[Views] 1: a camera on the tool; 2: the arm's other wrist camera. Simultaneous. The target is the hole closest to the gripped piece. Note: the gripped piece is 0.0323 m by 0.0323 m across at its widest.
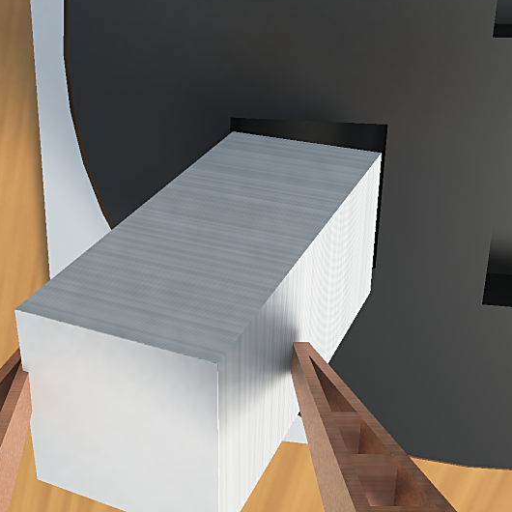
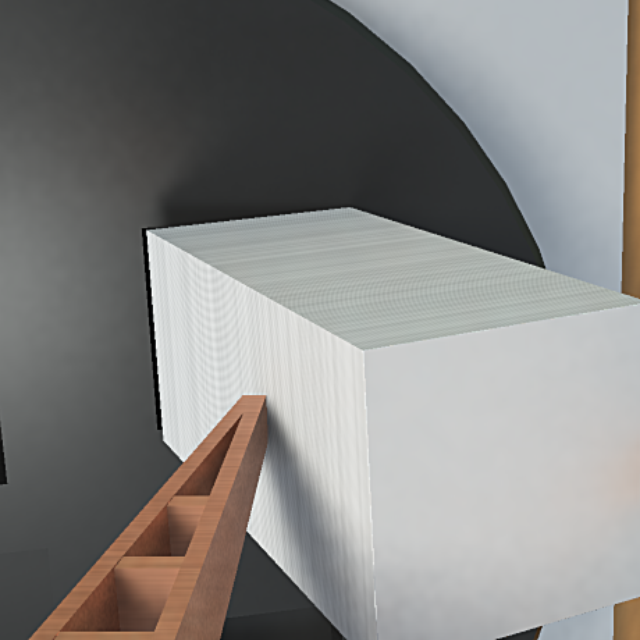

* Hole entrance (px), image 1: (303, 194)
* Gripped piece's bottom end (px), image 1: (301, 212)
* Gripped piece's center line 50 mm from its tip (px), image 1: (202, 328)
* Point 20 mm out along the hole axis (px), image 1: (296, 227)
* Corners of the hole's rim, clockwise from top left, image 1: (230, 117), (387, 124), (375, 268), (228, 257)
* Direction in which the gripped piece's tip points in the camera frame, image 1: [0.46, -0.42, 0.78]
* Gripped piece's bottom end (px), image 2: (258, 321)
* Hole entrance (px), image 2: (256, 322)
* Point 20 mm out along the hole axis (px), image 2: (267, 365)
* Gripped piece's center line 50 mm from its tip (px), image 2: (396, 406)
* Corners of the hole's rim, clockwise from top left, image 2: (141, 228), (357, 214), (363, 409), (157, 429)
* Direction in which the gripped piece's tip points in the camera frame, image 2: [-0.46, -0.15, 0.88]
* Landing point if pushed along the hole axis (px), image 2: (256, 310)
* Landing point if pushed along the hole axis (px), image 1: (303, 203)

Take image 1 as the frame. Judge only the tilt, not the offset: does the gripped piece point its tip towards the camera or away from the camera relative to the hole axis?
Towards

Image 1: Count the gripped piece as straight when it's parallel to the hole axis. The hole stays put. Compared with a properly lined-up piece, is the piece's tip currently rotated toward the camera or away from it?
The tip is rotated 7° toward the camera.

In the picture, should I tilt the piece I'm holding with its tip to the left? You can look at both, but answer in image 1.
Yes

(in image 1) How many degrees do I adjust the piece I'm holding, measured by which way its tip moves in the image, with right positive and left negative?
-14°

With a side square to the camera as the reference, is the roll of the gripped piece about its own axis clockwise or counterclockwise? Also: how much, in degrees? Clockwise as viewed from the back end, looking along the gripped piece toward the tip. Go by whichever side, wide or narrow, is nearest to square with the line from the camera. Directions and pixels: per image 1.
Counterclockwise, 34 degrees

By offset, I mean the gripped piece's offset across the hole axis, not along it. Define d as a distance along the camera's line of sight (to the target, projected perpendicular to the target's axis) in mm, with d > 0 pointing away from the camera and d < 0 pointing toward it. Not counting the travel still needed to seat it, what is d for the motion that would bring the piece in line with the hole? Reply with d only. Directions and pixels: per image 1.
-2

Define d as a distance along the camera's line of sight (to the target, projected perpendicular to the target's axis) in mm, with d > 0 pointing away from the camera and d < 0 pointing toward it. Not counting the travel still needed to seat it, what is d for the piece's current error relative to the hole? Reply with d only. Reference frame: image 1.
2

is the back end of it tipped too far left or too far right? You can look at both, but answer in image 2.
right

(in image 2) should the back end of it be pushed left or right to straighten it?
left
